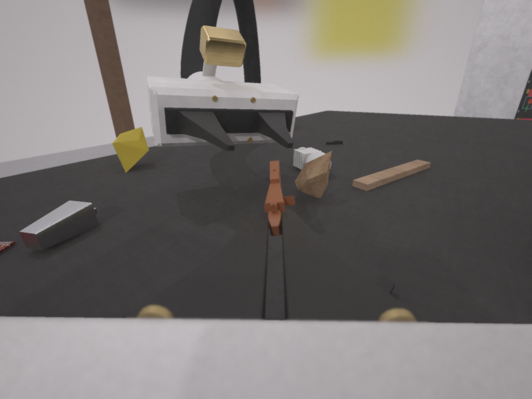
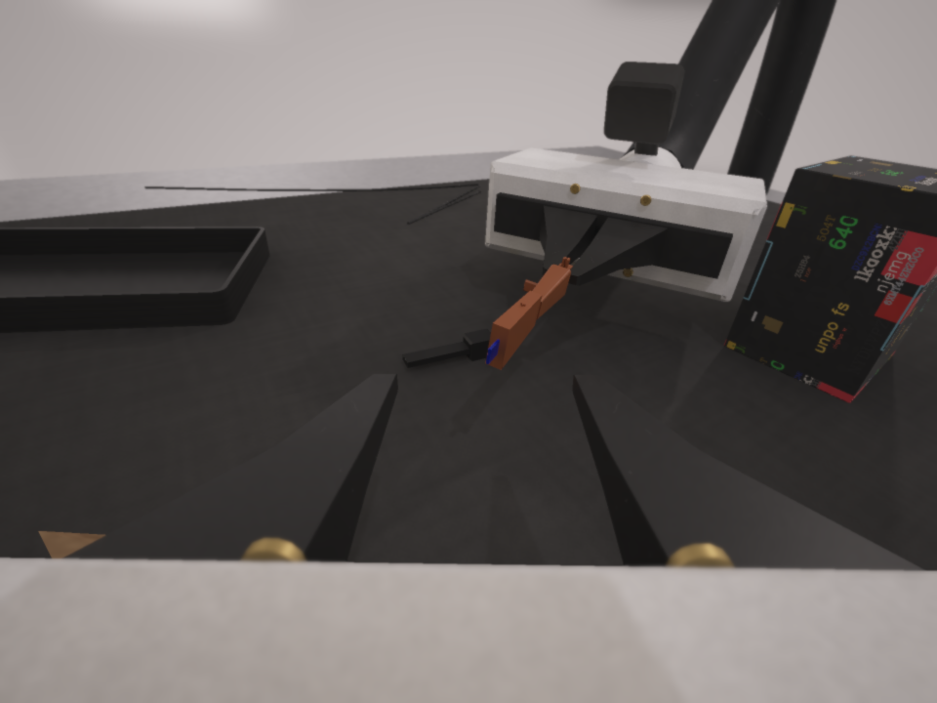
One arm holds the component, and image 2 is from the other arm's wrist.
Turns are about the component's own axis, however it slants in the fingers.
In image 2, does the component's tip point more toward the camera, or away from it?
toward
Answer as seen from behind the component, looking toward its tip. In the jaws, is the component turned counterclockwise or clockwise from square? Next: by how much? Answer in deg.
counterclockwise, 5.4 degrees
